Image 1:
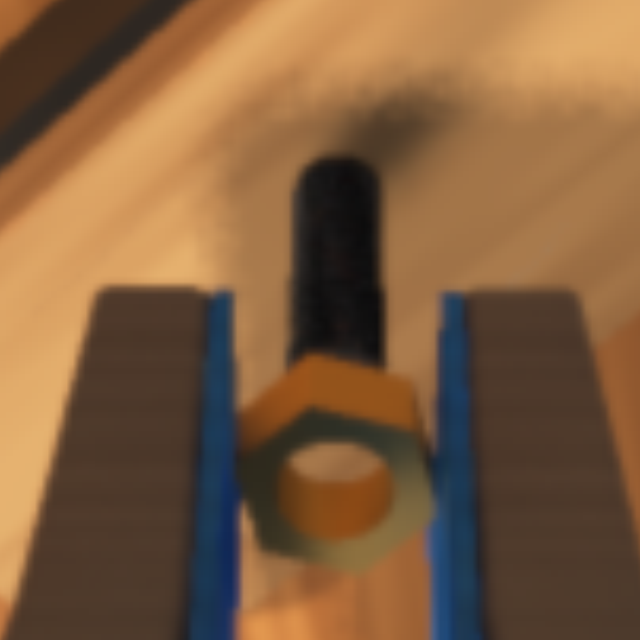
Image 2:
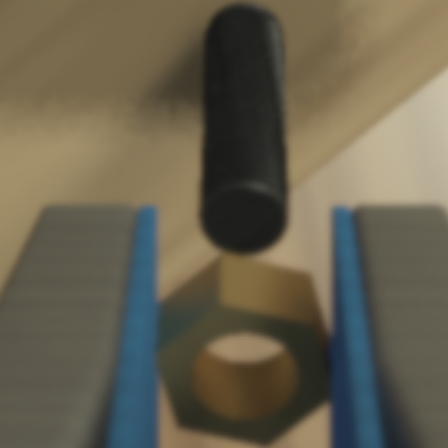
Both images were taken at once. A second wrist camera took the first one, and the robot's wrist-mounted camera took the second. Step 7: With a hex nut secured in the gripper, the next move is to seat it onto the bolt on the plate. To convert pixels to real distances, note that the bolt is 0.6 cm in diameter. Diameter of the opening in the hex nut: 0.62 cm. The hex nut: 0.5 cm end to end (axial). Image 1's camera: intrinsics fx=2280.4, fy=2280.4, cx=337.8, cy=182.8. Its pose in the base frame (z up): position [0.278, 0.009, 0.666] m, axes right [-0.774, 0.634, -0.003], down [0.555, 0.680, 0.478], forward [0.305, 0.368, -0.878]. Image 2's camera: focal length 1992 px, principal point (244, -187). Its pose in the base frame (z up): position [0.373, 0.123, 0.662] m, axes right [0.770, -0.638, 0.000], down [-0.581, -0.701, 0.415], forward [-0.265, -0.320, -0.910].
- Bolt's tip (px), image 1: (336, 388)
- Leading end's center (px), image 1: (335, 435)
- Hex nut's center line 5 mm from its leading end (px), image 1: (335, 490)
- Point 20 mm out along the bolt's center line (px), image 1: (335, 615)
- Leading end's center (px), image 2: (244, 321)
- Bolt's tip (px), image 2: (244, 221)
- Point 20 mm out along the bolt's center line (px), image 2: (244, 441)
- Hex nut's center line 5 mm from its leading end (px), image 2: (244, 376)
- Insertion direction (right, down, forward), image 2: [0.00, -0.41, 0.91]
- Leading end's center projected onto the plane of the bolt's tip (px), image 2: (244, 246)
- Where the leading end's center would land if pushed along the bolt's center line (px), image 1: (336, 359)
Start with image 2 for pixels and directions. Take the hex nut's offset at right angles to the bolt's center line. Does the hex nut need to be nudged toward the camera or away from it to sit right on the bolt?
Toward it
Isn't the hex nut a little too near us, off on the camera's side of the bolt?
No
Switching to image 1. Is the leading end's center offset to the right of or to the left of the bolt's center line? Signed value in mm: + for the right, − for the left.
0.0
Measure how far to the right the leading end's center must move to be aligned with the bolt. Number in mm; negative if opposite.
0.0
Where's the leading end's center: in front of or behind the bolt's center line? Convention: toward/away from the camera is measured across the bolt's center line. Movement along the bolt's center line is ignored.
In front
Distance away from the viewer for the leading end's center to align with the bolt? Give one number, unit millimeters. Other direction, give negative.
1.9
